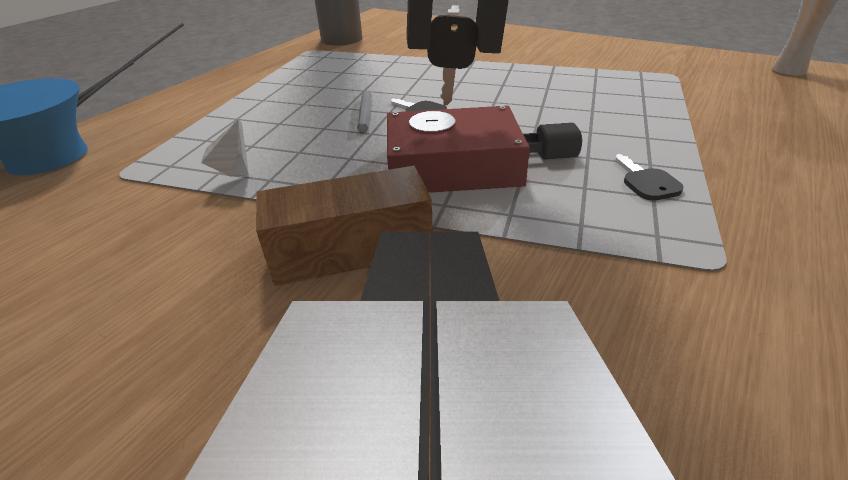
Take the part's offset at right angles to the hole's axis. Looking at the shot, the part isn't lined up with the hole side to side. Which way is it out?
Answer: Right
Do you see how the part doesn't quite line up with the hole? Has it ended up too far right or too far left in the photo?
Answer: It's ended up too far right.
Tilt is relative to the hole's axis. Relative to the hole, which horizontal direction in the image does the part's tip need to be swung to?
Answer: Right
